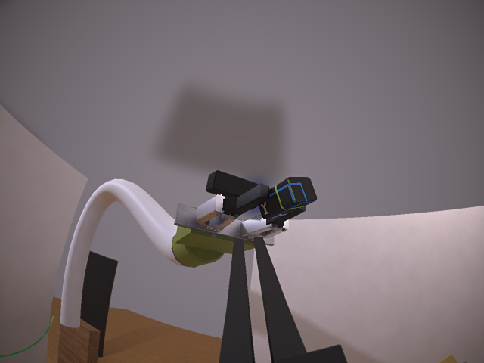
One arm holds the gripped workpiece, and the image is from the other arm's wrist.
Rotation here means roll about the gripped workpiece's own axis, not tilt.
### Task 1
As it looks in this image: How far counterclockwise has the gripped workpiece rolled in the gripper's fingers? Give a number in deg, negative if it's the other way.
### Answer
+20

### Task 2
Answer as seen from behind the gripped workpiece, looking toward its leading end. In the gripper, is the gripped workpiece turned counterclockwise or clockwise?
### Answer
Clockwise

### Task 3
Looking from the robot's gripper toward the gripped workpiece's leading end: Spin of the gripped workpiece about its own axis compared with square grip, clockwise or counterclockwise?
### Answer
Clockwise
